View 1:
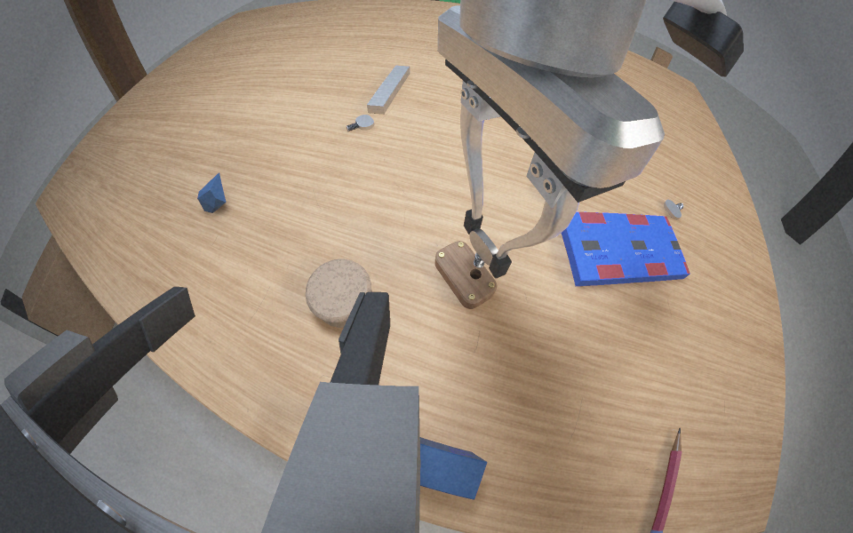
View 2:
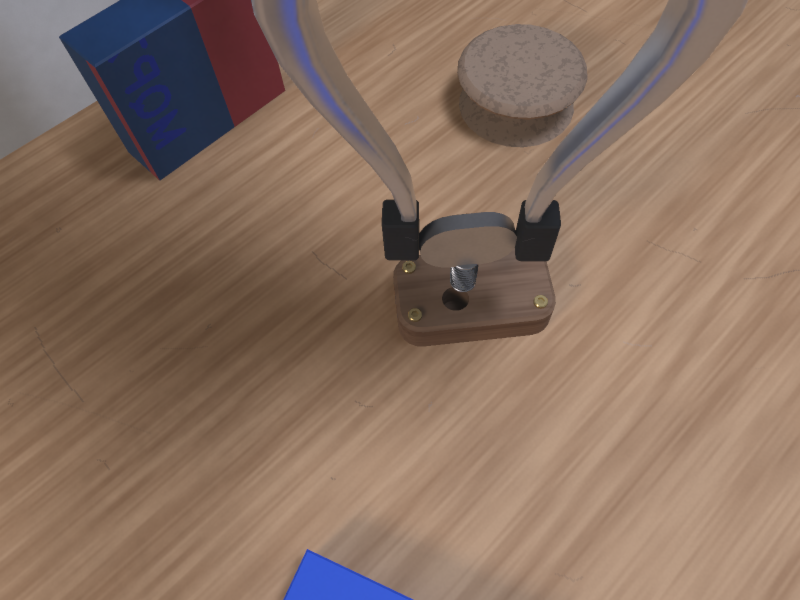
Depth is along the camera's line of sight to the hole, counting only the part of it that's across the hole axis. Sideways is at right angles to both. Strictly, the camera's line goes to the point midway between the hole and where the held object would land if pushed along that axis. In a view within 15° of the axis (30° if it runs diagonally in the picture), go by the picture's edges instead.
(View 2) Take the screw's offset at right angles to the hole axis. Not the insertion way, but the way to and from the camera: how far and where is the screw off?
1.1 mm too close to the camera
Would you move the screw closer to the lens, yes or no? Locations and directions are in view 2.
No
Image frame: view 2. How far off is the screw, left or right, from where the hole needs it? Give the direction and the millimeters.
1.7 mm right
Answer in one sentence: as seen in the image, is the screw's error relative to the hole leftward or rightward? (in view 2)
Its error is rightward.
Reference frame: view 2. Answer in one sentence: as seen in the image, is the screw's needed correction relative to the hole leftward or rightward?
Its needed correction is leftward.
